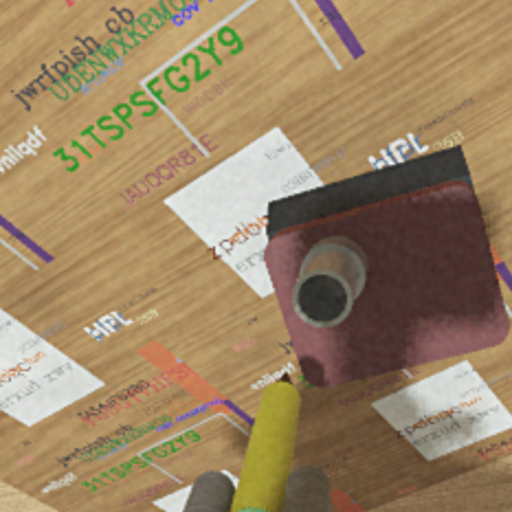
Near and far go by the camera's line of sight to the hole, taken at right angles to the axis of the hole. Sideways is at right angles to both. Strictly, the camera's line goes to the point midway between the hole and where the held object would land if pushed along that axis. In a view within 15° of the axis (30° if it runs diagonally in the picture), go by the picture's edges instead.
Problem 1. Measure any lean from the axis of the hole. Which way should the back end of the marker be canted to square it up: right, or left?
It should be canted left.
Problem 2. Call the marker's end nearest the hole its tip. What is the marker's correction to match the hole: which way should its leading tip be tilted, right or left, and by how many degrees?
Right, 5 degrees
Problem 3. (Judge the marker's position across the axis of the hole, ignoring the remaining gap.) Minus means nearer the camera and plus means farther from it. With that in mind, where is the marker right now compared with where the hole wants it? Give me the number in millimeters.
+26.9 mm
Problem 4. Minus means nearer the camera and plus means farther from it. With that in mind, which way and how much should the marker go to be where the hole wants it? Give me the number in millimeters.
-26.9 mm
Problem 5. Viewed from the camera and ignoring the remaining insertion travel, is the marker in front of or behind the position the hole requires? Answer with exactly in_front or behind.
behind
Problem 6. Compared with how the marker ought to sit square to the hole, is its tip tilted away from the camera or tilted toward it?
Away from the camera
